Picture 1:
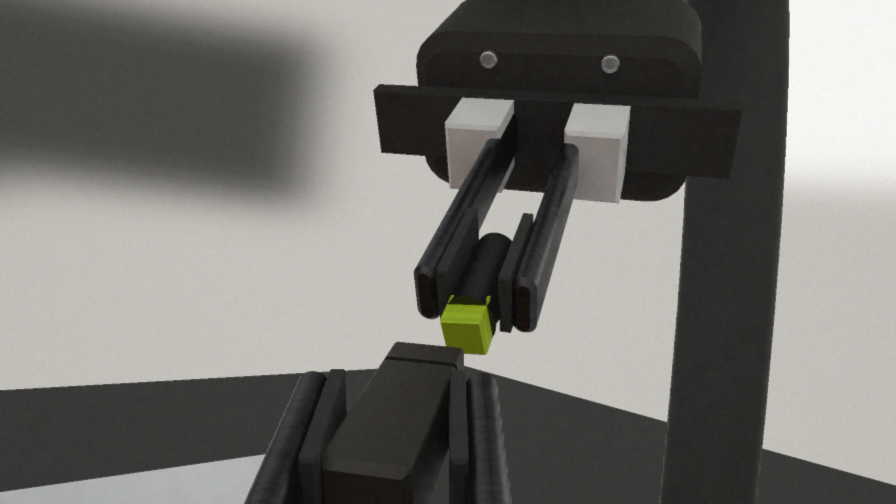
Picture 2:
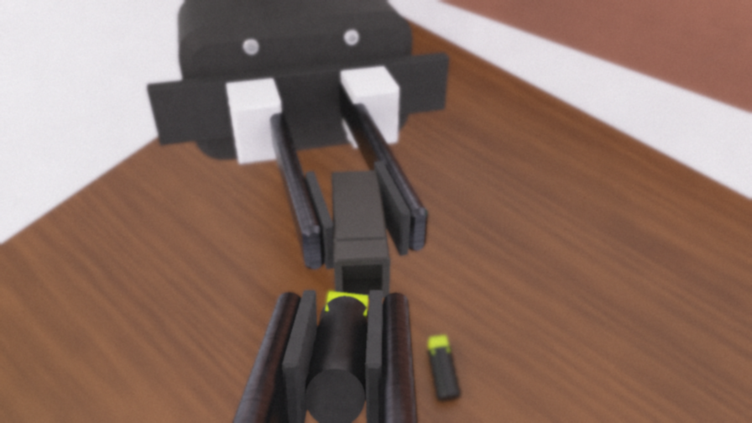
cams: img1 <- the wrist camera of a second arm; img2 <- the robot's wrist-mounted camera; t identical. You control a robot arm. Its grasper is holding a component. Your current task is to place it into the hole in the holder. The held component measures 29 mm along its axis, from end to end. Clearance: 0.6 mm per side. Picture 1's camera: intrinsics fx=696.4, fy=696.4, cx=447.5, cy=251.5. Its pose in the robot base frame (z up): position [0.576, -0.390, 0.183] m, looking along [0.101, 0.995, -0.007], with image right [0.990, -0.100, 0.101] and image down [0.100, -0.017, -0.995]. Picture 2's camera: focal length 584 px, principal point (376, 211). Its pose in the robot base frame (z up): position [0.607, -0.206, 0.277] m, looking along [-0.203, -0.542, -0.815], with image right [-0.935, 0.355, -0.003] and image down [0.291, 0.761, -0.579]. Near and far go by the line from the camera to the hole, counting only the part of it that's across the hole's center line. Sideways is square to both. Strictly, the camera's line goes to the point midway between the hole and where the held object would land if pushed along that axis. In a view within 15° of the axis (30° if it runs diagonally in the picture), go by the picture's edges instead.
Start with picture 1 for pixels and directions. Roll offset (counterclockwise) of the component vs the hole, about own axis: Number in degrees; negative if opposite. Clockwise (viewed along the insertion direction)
-7

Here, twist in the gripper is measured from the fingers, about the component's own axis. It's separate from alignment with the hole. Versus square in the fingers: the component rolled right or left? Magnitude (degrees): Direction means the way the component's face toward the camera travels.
left, 7°

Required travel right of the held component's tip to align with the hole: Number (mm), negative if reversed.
-2.7

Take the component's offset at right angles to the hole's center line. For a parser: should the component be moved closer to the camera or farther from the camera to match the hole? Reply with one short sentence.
It should be moved farther from the camera.

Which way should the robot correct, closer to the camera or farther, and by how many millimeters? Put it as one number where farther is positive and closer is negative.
+3.9 mm

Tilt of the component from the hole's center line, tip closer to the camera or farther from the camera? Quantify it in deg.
farther, 18°

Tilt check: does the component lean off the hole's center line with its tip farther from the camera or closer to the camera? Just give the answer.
farther
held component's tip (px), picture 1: (462, 338)
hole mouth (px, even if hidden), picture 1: (429, 376)
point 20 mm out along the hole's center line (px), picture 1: (451, 331)
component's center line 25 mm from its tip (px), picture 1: (493, 264)
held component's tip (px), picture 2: (346, 309)
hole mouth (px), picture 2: (362, 280)
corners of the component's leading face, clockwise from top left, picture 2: (330, 291), (366, 295), (362, 327), (326, 323)
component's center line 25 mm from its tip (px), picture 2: (337, 383)
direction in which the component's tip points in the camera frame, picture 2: [0.02, -0.33, 0.94]
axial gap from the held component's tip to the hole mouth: 11.4 mm
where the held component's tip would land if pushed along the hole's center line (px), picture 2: (344, 272)
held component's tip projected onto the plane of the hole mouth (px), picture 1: (450, 365)
